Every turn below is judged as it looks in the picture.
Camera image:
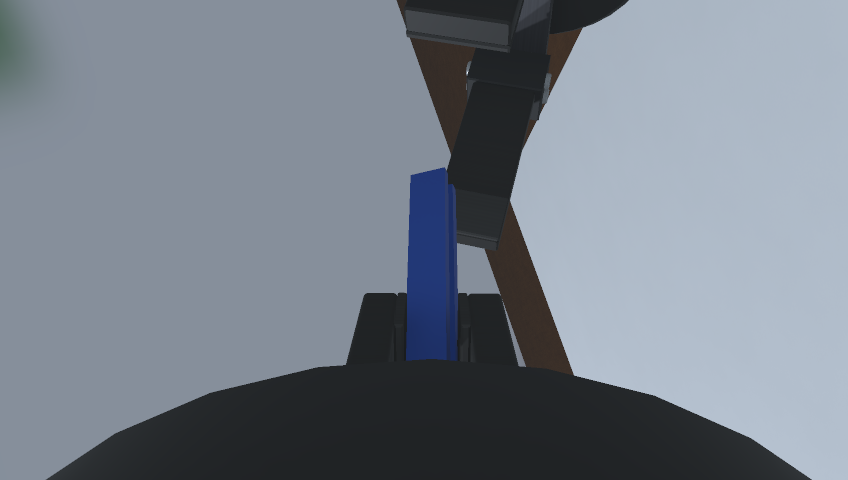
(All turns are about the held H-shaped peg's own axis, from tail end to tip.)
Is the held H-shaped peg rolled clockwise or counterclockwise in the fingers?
counterclockwise
